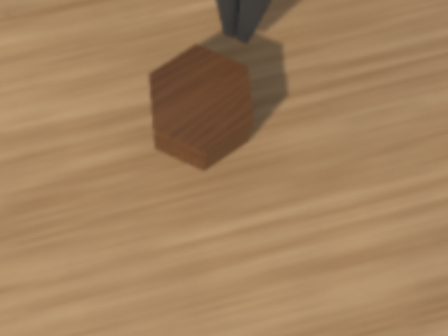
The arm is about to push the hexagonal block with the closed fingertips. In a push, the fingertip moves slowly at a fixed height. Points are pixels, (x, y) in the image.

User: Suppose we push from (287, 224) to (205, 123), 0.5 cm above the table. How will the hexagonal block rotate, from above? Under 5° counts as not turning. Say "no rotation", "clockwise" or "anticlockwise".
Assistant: no rotation
